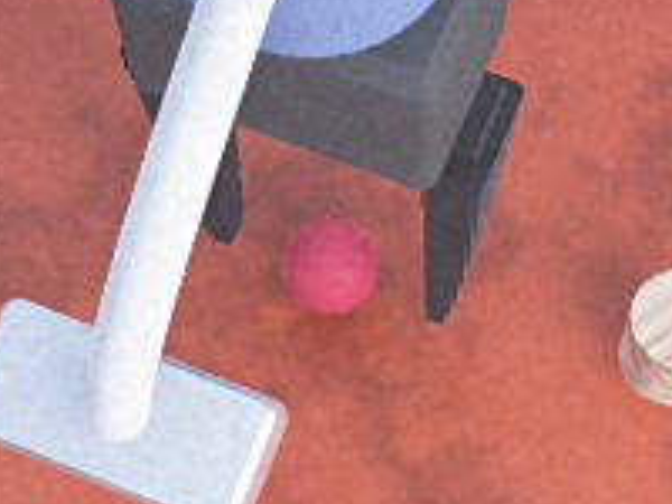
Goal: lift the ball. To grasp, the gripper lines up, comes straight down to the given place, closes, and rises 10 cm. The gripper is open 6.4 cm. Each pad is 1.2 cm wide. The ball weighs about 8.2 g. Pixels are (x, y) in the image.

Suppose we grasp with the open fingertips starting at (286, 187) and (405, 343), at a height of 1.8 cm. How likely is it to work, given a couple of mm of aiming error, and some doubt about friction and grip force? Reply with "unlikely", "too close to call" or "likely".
too close to call
